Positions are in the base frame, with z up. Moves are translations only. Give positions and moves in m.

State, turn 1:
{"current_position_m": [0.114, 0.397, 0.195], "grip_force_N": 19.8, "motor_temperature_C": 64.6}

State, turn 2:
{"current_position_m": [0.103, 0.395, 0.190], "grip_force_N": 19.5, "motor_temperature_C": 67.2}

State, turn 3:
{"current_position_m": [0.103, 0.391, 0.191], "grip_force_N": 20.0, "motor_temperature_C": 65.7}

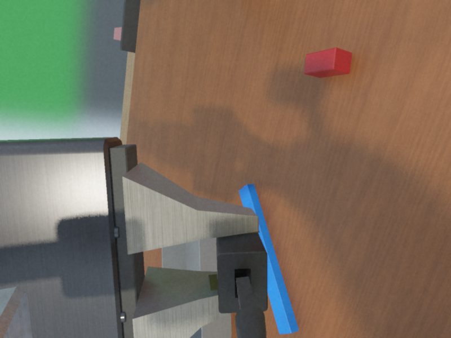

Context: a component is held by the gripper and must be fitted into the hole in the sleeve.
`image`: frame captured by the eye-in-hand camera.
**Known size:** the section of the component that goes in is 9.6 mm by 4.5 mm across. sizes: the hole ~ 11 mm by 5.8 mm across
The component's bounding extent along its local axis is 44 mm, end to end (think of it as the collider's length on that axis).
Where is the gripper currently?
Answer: [0.103, 0.391, 0.191]

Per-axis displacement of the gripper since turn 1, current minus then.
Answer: [-0.011, -0.006, -0.004]

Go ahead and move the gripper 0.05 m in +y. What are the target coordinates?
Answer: [0.103, 0.441, 0.191]
